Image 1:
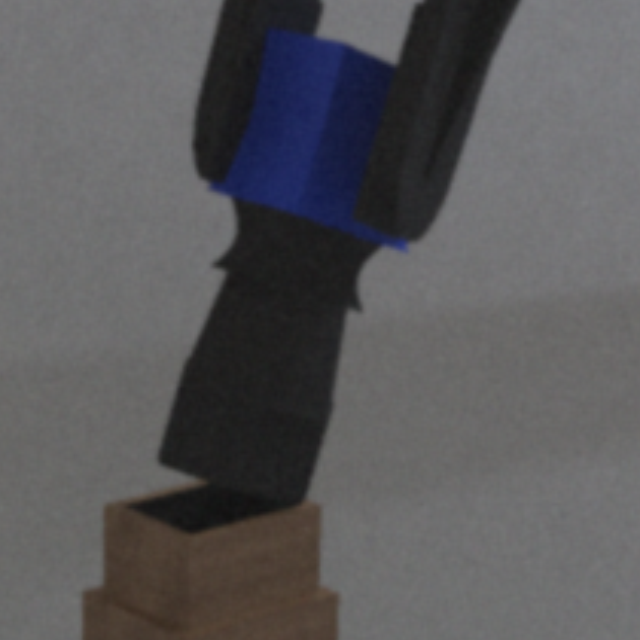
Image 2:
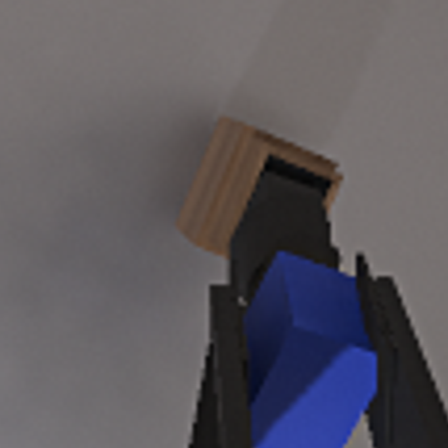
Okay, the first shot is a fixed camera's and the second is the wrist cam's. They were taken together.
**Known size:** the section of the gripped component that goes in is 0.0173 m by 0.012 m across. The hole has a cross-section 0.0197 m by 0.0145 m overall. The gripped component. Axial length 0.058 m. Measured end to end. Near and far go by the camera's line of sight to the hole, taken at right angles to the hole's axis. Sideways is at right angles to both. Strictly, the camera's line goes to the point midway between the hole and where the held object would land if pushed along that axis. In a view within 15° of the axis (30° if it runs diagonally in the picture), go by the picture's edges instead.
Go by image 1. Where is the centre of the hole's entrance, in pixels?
(213, 504)
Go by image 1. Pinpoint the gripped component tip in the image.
(230, 485)
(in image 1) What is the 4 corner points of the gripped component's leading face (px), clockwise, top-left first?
(158, 464), (241, 484), (300, 505), (217, 486)
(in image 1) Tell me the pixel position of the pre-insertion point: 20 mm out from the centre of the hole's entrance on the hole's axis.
(215, 360)
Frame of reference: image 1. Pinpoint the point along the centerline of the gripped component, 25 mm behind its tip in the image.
(283, 303)
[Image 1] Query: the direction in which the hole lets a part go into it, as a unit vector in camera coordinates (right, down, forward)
[-0.03, 0.91, 0.41]
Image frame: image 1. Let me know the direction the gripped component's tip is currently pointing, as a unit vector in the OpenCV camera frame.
[-0.29, 0.95, 0.14]
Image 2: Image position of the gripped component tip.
(273, 215)
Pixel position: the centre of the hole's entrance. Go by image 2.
(281, 212)
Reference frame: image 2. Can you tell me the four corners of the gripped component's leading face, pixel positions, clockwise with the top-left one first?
(264, 170), (317, 190), (282, 258), (230, 240)
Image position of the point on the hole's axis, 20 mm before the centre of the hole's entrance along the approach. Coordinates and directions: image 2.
(308, 229)
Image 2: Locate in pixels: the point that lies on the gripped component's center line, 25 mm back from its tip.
(287, 284)
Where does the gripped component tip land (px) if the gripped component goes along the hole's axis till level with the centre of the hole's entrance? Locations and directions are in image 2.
(269, 213)
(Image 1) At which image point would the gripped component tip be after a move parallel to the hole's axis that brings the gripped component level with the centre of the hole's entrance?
(229, 508)
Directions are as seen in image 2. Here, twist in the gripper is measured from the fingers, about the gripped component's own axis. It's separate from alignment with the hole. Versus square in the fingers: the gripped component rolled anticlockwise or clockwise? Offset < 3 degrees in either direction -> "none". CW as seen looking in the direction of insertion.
clockwise
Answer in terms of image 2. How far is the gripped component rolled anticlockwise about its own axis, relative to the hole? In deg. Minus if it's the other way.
2
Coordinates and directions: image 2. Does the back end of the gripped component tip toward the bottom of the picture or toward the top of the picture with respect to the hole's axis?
down
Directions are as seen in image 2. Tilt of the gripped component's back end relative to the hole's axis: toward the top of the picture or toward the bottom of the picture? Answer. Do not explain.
down
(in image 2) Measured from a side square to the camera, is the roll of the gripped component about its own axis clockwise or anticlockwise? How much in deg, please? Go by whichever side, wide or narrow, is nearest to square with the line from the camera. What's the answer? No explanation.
34 degrees clockwise
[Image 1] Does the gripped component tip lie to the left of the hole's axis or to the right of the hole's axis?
right
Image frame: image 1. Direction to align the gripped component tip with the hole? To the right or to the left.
left
